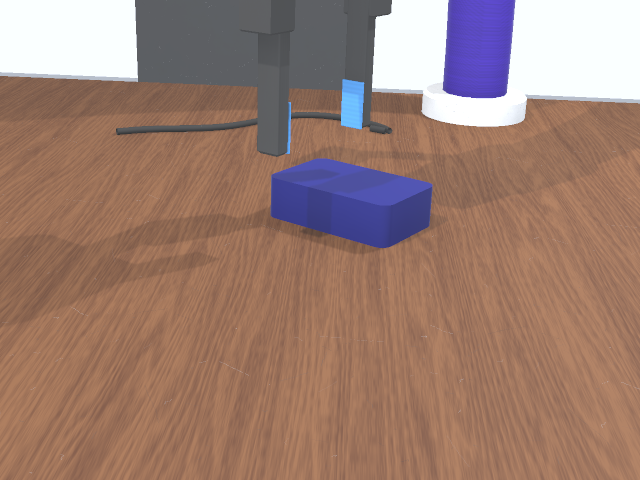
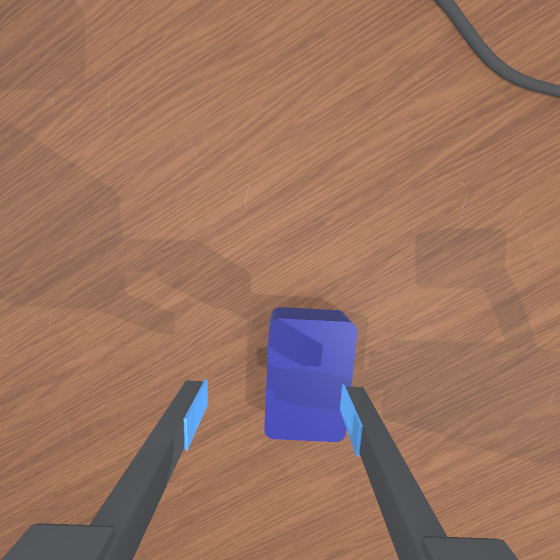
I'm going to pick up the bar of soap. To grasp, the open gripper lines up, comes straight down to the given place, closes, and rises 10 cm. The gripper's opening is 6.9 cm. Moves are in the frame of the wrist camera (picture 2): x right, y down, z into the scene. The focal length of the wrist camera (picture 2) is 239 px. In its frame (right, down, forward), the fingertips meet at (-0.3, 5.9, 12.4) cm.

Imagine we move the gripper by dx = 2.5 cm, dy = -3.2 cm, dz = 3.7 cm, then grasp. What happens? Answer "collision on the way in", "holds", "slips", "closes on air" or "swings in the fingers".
holds

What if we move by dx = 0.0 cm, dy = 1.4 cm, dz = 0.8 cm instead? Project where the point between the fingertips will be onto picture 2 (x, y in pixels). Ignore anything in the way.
(274, 412)

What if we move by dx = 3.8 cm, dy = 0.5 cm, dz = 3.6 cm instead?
(333, 375)
